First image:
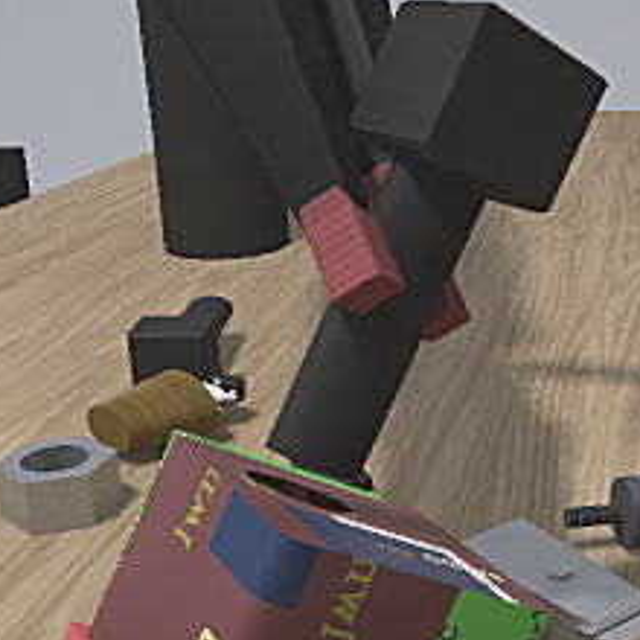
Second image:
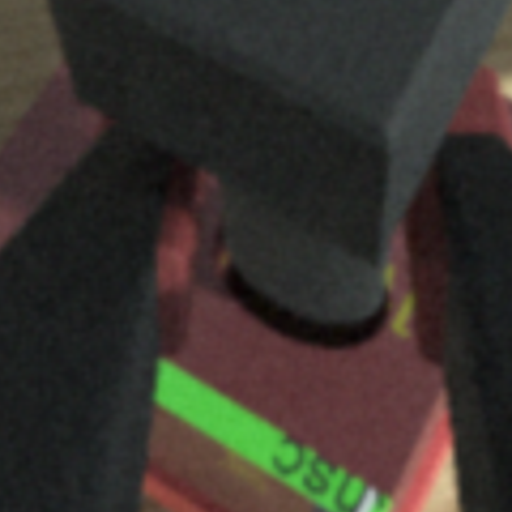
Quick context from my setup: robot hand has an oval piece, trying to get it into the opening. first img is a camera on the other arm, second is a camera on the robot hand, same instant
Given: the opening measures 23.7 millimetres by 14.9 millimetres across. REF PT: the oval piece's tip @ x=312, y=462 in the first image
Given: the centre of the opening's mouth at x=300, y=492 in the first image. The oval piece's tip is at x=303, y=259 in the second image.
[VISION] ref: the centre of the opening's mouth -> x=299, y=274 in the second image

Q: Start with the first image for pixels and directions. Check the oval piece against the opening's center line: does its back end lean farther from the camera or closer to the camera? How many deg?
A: 0°
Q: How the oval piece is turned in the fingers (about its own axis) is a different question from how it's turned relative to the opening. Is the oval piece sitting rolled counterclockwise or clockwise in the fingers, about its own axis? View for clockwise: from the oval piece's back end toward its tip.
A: Clockwise
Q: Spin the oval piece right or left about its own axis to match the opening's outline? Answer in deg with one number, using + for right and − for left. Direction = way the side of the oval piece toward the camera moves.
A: 0
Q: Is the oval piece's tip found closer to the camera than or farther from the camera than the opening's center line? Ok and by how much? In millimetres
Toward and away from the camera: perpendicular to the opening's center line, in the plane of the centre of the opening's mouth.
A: Closer, 0.3 mm
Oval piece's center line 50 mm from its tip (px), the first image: x=423, y=216
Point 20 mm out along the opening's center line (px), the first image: x=343, y=396
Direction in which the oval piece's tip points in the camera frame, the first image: [-0.41, 0.90, 0.12]
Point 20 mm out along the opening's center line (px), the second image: x=300, y=218
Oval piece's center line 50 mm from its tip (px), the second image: x=304, y=85
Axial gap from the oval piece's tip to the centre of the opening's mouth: 6.2 mm
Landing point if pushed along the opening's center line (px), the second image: x=303, y=276
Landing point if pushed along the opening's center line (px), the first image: x=299, y=492
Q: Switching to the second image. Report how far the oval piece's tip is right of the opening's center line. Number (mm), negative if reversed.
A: 0.4
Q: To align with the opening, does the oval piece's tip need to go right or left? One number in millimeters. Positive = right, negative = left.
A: -0.4
